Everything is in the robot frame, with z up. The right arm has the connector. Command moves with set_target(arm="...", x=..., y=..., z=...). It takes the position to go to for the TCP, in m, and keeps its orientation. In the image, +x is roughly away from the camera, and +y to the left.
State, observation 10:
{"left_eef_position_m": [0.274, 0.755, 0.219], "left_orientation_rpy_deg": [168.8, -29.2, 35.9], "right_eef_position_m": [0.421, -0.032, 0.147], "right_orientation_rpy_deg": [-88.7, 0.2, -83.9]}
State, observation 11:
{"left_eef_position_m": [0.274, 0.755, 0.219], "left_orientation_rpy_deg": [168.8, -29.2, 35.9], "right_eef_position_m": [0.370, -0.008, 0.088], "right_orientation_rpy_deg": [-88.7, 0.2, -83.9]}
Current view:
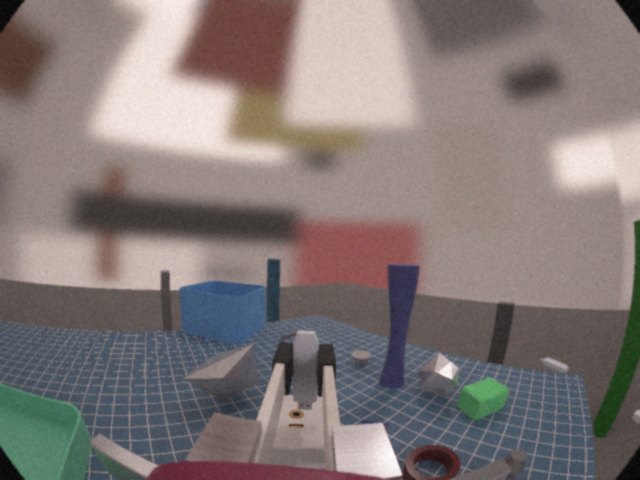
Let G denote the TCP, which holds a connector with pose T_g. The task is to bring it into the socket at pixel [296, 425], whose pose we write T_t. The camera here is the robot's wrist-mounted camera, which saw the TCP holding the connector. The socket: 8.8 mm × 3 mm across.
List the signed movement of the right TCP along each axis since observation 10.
[-0.051, 0.024, -0.059]
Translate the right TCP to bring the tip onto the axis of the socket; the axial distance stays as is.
set_target(arm="right", x=0.364, y=-0.004, z=0.088)
